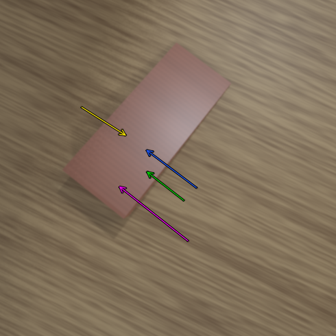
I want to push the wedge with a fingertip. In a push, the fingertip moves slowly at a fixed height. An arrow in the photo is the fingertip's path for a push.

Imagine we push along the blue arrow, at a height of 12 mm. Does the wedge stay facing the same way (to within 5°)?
Yes.
